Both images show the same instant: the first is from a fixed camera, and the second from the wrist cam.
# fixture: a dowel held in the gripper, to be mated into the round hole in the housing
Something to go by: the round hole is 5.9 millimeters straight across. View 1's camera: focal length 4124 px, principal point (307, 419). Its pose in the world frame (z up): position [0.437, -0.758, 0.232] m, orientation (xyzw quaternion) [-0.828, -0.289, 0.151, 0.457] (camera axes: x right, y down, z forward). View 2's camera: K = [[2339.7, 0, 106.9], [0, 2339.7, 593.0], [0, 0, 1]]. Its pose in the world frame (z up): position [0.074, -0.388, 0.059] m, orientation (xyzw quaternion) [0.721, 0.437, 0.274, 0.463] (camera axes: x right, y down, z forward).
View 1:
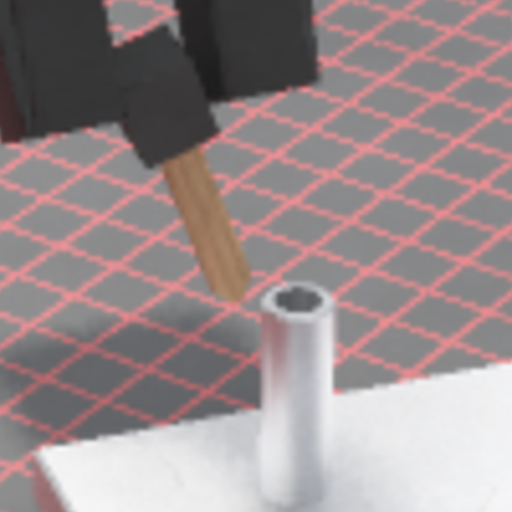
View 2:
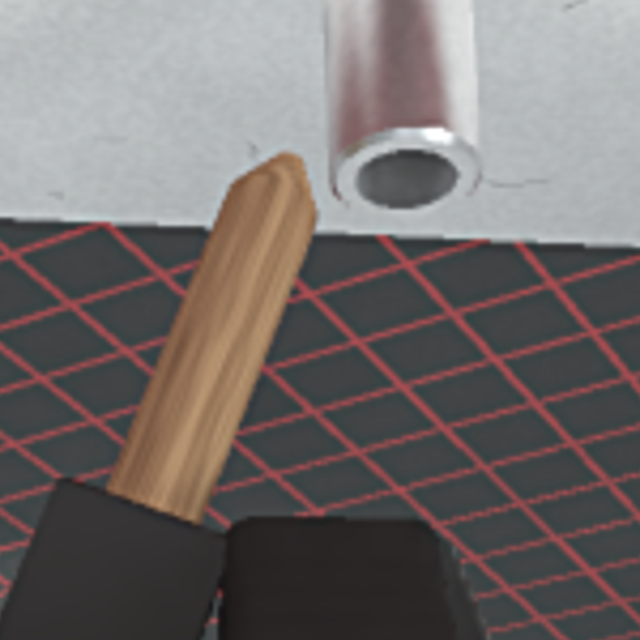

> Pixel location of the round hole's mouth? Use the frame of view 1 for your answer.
(298, 300)
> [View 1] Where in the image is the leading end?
(238, 299)
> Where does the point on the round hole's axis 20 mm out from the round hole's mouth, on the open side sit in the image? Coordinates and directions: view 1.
(300, 152)
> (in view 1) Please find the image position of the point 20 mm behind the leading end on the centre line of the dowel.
(186, 170)
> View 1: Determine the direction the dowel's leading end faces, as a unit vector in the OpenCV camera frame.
[0.29, 0.72, 0.63]
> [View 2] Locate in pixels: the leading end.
(290, 160)
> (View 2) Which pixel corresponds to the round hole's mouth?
(406, 179)
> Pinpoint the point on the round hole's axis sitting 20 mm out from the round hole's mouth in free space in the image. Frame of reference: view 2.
(422, 490)
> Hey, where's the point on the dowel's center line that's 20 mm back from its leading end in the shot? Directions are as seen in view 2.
(173, 456)
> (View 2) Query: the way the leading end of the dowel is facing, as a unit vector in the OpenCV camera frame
[0.34, -0.85, 0.39]
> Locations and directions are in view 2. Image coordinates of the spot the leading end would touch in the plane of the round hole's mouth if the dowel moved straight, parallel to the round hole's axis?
(290, 154)
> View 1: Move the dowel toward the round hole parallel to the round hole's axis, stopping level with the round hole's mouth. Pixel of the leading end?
(238, 302)
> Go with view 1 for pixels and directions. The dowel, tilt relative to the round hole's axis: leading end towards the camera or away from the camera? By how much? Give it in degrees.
8 degrees away
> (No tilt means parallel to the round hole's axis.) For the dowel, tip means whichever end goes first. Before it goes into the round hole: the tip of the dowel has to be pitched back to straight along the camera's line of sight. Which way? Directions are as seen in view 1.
Toward the lens
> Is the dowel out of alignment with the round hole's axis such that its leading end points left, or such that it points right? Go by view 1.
right
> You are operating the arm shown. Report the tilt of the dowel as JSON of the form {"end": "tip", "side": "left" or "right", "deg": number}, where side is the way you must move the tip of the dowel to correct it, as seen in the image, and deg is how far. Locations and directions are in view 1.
{"end": "tip", "side": "left", "deg": 18}
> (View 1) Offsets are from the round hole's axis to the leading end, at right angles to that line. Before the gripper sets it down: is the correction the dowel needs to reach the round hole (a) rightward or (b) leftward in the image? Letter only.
a
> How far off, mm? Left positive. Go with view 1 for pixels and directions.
7.1 mm
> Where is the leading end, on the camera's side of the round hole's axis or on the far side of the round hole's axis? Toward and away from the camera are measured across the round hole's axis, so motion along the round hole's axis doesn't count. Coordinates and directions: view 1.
camera's side
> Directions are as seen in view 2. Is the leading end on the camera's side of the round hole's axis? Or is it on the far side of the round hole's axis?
camera's side
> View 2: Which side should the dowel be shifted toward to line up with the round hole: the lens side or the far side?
the far side
